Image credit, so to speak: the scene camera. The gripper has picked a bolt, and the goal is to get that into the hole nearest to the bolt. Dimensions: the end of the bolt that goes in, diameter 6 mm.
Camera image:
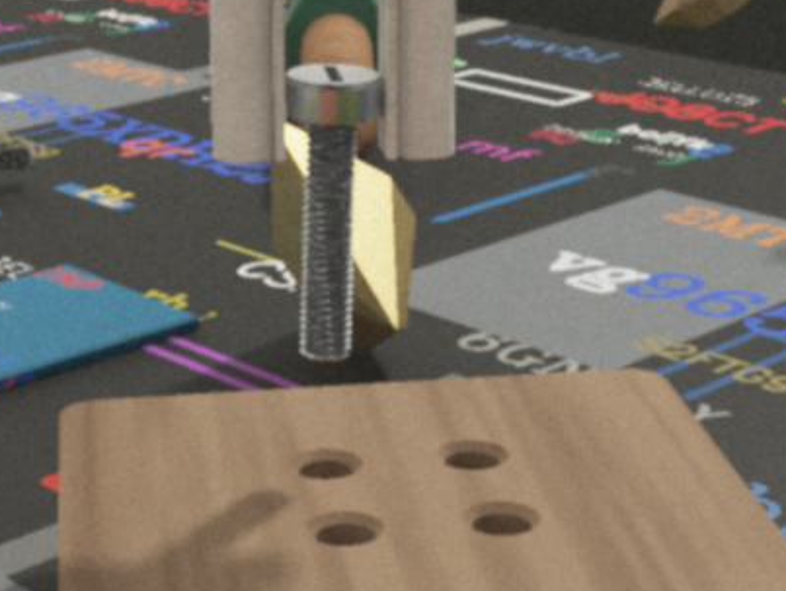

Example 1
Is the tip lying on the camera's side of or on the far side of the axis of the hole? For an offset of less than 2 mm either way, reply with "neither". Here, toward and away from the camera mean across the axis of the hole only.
neither

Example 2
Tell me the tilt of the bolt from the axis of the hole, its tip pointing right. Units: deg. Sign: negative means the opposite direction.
-2.4

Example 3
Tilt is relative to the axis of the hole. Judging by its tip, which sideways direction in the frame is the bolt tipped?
Left
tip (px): (325,352)
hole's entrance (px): (325,463)
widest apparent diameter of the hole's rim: 56 px
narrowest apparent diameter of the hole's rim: 23 px
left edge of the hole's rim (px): (297,464)
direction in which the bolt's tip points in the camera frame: [-0.02, 0.94, 0.35]
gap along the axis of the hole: 14 mm
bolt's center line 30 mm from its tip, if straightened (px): (321,103)
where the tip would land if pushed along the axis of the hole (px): (327,462)
